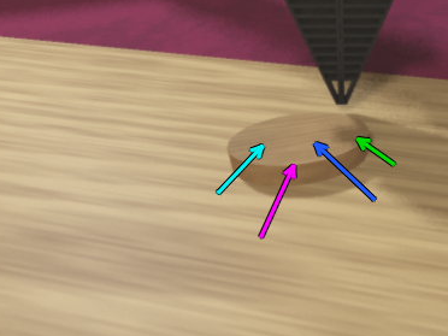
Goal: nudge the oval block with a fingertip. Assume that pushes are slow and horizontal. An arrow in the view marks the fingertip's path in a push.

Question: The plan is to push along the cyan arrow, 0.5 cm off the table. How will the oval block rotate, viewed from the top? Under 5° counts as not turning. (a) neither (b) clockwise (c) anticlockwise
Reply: b
